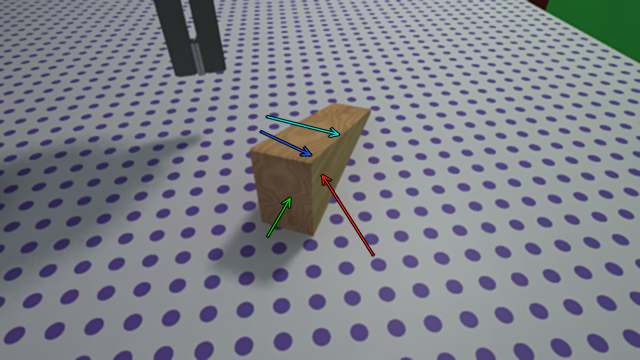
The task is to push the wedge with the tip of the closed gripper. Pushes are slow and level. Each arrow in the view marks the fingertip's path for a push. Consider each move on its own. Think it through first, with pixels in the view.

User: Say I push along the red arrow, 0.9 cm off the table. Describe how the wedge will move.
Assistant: Center of mass: (315, 154)
Path: (373, 254) to (322, 175)
Looking along the push, its line passes 0.1 cm left of the center of mass.
The fingertip meets that side 48° from head-on, so it slides along it, and the force ends up left of the center of mass.
That turns it clockwise.
Answer: It slides, and turns clockwise by about 15° (seen from above).

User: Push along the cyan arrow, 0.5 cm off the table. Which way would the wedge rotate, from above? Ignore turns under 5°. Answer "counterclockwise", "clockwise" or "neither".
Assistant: Center of mass: (315, 154)
Path: (267, 116) to (338, 134)
Looking along the push, its line passes 3.5 cm left of the center of mass.
Pushing on the left turns it clockwise.
Answer: clockwise
